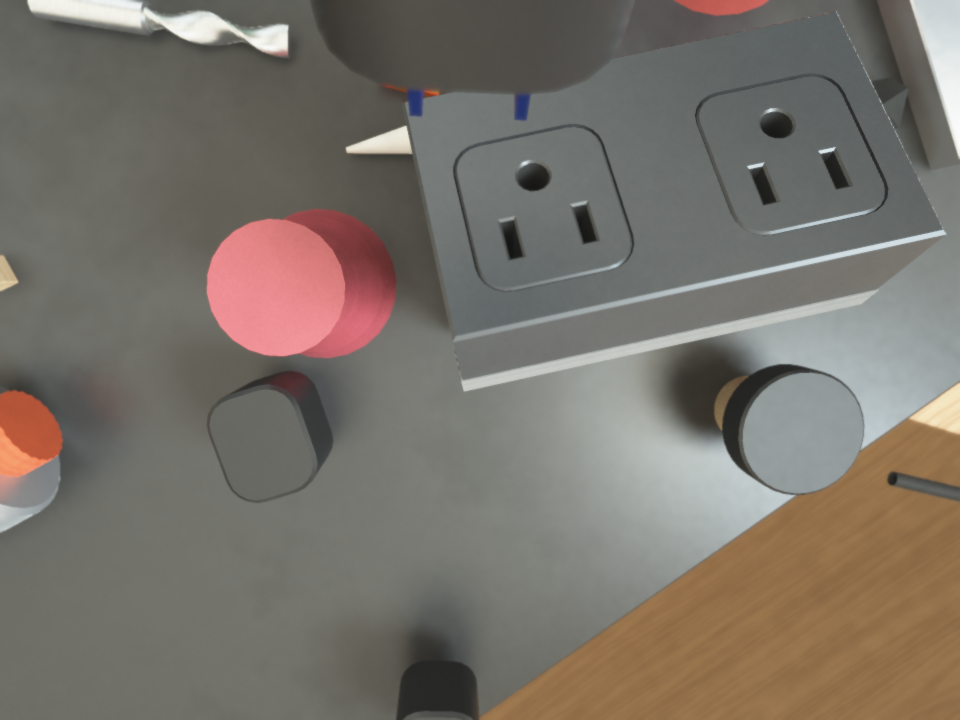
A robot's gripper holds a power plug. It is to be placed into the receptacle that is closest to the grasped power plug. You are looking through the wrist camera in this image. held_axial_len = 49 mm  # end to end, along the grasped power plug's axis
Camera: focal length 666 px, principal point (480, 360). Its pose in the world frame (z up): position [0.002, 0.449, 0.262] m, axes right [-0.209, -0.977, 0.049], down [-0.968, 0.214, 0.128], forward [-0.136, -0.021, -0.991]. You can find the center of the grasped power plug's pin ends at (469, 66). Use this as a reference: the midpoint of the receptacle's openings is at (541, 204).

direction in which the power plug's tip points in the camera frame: [-0.04, 0.33, 0.94]
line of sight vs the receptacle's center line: 31°
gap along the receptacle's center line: 32 mm
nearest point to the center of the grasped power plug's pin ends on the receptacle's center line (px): (551, 67)
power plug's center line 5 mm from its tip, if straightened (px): (467, 35)
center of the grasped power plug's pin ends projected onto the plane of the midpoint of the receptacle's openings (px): (481, 202)
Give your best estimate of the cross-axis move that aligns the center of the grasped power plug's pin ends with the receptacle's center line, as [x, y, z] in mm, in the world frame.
[-2.5, -9.9, 1.2]
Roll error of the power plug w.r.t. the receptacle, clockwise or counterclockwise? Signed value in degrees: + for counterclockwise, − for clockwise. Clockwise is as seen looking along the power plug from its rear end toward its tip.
-13
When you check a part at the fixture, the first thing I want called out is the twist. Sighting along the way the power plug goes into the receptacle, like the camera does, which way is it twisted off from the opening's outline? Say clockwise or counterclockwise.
clockwise
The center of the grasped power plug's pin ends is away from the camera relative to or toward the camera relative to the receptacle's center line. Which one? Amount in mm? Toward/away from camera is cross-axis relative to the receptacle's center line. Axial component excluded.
1 mm away
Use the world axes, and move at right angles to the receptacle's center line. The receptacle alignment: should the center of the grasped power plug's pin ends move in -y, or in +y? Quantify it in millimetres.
10 mm -y
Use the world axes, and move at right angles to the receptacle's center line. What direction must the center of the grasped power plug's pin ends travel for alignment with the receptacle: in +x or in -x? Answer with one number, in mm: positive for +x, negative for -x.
-2
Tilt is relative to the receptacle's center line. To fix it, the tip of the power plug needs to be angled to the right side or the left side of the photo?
It needs to be angled to the right side.
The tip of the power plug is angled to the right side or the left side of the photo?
It is angled to the left side.
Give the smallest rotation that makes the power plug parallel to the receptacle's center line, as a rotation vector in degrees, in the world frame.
[-4, 0, 2]
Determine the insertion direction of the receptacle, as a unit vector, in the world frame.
[-0.44, 0.00, -0.90]
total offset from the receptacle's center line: 10 mm
